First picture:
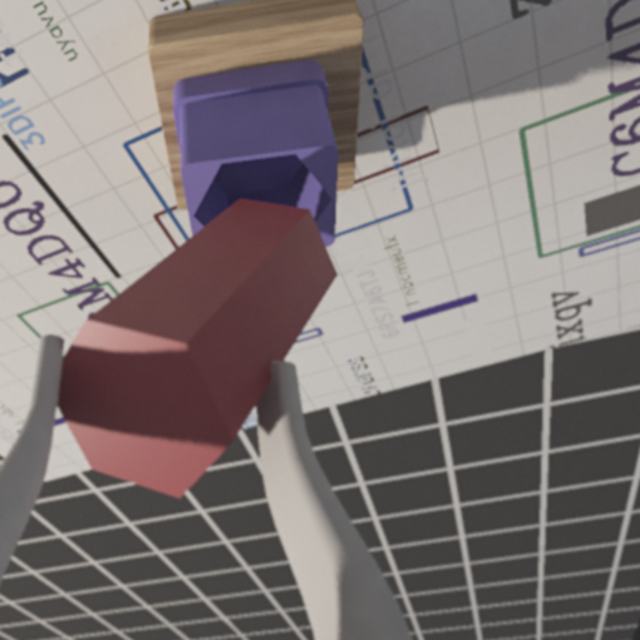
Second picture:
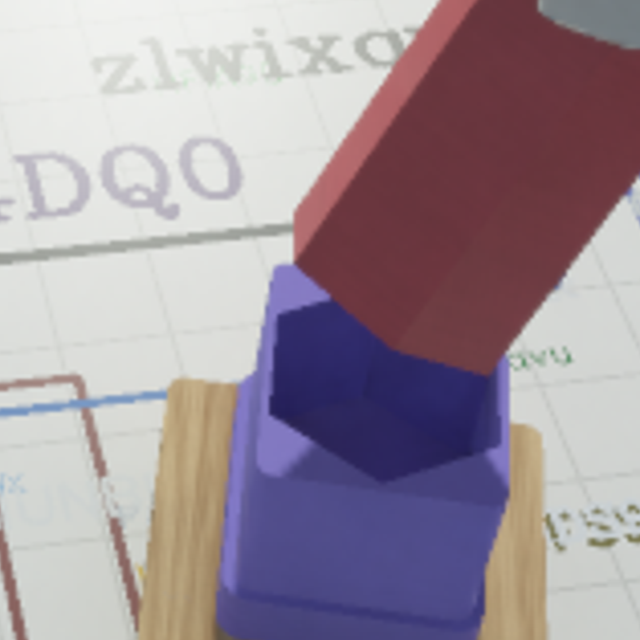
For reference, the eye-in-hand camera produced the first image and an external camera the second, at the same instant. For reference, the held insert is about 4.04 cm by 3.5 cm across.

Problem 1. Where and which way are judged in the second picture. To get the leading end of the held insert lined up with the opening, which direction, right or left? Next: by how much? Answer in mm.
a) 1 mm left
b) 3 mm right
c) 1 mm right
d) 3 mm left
b

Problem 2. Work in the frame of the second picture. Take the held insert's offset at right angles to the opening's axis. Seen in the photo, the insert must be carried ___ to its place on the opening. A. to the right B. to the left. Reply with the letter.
A

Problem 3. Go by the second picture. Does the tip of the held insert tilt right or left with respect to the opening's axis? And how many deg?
20.4 degrees left

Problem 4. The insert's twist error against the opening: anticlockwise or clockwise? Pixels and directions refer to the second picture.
The twist error is clockwise.

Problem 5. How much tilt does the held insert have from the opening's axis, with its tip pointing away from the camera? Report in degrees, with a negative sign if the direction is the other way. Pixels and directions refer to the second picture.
-26.6
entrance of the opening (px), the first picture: (261, 207)
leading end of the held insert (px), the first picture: (268, 261)
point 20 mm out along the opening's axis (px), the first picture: (268, 252)
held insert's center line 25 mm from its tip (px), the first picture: (239, 294)
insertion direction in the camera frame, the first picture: [0.00, -0.75, 0.66]
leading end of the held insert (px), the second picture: (388, 292)
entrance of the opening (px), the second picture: (385, 378)
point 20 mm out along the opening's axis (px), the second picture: (405, 298)
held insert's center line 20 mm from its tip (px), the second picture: (460, 192)
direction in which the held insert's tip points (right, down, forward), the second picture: [-0.47, 0.79, 0.39]
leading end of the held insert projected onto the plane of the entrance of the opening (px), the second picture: (368, 376)
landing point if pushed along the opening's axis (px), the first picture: (262, 214)

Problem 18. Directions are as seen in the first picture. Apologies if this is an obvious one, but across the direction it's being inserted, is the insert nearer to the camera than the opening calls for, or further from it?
further

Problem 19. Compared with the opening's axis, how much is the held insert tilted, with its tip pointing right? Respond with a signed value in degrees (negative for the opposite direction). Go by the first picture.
20.0

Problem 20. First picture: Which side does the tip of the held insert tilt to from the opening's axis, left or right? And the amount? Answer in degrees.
20.0 degrees right
